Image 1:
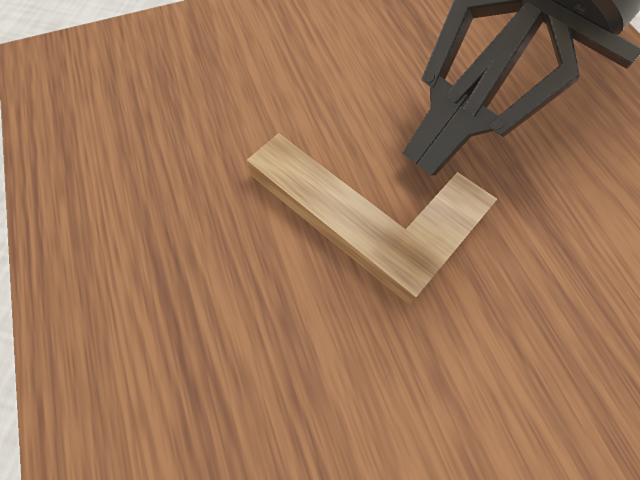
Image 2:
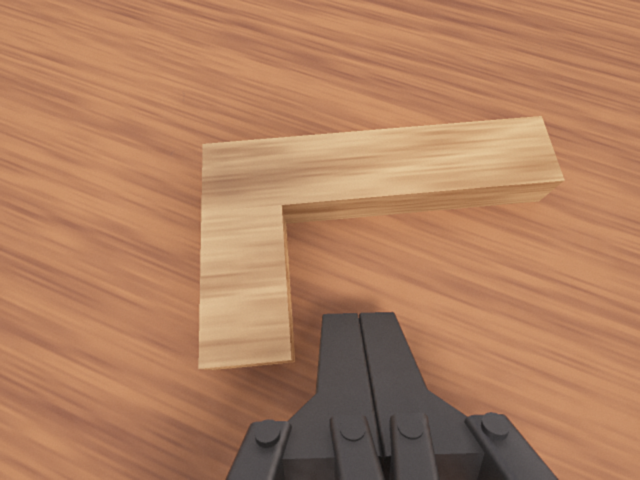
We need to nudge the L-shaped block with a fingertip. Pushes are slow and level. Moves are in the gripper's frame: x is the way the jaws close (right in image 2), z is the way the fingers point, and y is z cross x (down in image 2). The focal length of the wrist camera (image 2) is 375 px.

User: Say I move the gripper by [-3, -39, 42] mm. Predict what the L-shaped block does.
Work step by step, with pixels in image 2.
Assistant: The push goes from [358, 329] to [338, 151].
In image 2, it goes mostly up.
The center of mass is at [342, 203].
The push's line passes through the center of mass.
Pushing up, through the center of mass, slides it with almost no turn.
Answer: It slides along with almost no turn.
